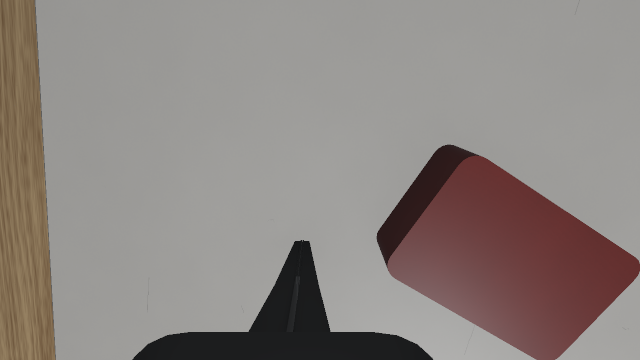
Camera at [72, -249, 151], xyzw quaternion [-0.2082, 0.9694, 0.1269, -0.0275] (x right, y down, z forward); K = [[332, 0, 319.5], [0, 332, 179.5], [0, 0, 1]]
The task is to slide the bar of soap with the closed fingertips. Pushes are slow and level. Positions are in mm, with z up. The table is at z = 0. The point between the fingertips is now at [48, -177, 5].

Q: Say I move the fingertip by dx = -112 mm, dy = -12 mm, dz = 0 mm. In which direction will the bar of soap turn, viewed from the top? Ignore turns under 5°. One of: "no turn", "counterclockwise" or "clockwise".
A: counterclockwise
